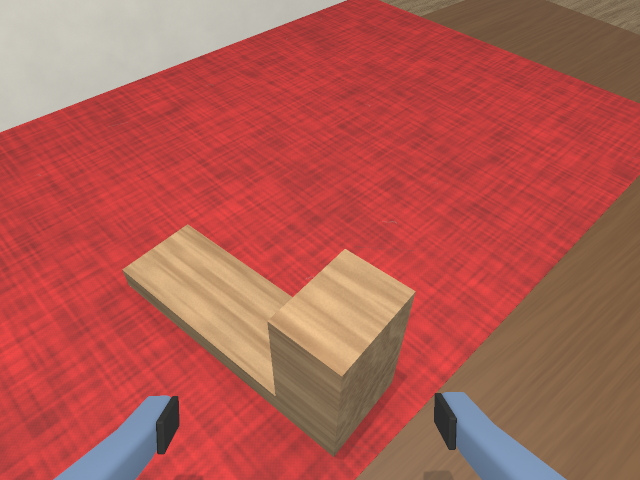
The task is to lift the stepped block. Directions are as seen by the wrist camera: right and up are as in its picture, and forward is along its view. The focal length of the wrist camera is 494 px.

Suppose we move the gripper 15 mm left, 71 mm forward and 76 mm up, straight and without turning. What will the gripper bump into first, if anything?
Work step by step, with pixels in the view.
Path of the gripper's tip: (307, 408) to (278, 196)
Height above the table: 66 mm to 66 mm
After 36 mm, a finger hits the stepped block at (406, 304).
Answer: The stepped block

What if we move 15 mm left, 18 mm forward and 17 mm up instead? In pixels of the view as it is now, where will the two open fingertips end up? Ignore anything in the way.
(151, 346) and (381, 343)

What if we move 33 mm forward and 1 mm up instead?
(203, 379) and (414, 377)
